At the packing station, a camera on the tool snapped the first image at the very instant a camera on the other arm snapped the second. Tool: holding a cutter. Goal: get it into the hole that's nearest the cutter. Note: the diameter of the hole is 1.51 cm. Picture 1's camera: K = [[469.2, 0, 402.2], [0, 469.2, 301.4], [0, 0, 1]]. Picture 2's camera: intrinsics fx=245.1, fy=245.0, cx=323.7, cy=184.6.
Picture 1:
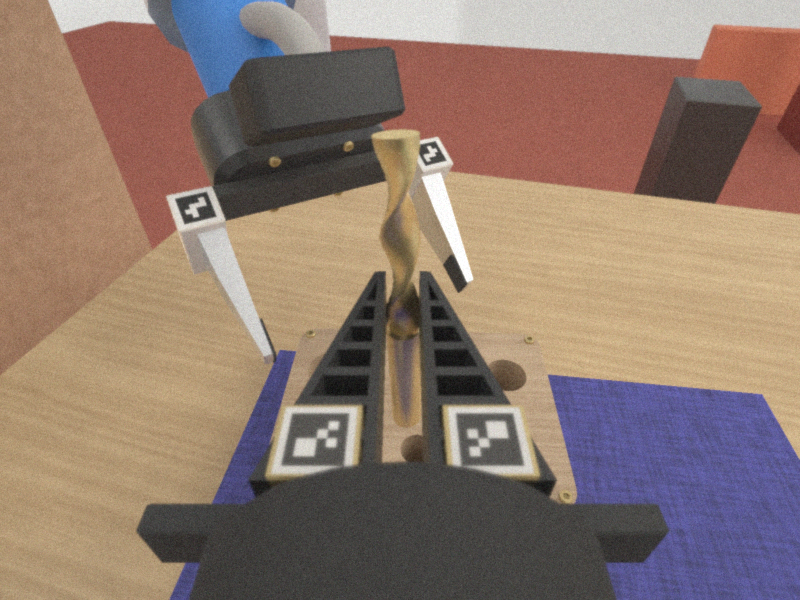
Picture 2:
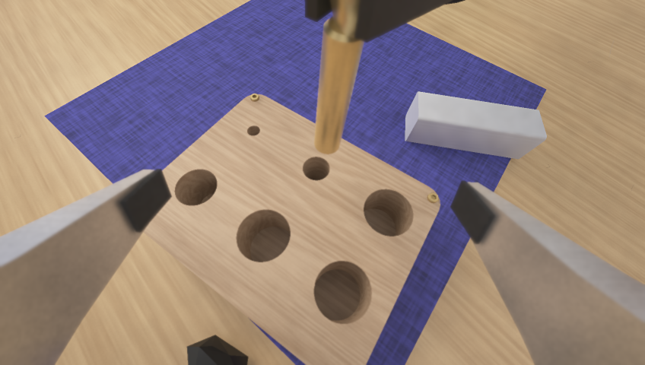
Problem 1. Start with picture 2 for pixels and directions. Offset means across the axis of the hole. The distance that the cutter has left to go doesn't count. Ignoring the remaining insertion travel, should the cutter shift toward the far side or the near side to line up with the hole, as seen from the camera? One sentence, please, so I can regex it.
It should shift toward the far side.
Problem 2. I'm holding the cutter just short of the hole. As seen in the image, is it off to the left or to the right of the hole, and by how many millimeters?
To the right, 5 mm
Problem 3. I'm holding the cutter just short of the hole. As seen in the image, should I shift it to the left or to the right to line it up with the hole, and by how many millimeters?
To the left, 5 mm
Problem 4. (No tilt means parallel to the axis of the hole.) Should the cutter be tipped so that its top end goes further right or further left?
left
